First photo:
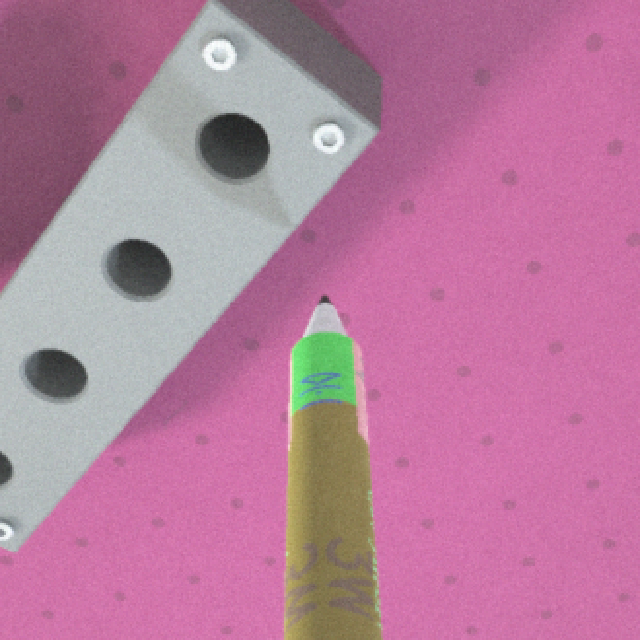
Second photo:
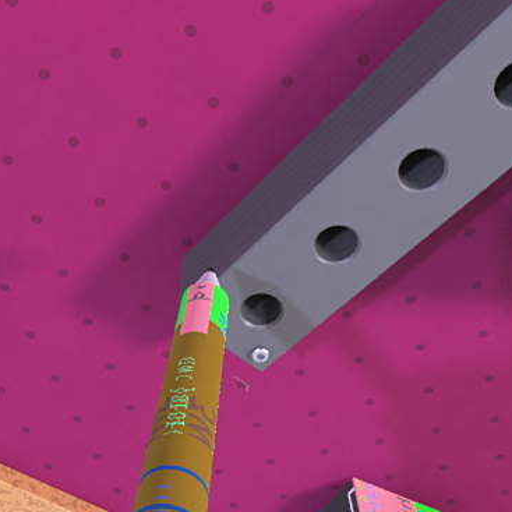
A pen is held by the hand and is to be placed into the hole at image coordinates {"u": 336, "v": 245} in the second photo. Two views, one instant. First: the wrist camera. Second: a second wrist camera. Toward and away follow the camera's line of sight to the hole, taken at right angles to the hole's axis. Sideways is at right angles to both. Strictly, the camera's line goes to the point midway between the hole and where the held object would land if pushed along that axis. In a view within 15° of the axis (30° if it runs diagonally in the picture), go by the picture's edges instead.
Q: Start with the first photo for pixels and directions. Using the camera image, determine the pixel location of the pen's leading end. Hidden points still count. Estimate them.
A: (324, 297)
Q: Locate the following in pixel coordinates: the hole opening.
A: (138, 270)
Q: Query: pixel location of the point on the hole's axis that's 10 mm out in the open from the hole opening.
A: (122, 301)
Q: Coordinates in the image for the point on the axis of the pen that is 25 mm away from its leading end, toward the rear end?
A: (327, 411)
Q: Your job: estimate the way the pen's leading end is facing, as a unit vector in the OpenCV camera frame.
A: [-0.09, -0.61, 0.79]
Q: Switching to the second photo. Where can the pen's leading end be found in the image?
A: (210, 269)
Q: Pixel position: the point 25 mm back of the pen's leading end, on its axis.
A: (200, 331)
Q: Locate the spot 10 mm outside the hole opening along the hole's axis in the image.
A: (343, 269)
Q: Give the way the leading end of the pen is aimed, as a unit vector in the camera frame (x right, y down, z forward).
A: [0.09, -0.35, 0.93]
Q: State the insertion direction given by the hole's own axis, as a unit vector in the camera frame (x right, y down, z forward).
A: [0.02, -0.46, 0.89]
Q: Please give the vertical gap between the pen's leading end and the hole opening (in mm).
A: 9.9
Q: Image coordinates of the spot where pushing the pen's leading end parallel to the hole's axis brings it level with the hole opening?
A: (211, 245)
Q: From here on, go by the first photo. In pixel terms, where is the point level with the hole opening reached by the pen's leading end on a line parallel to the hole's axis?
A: (328, 265)
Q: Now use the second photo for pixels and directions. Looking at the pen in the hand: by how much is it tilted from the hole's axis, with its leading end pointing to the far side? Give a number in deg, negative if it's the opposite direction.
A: +7
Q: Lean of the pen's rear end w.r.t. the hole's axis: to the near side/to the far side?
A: near side
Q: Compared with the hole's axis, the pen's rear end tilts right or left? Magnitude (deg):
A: 3° left
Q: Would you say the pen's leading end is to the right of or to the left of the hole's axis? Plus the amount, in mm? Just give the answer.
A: 30.7 mm left
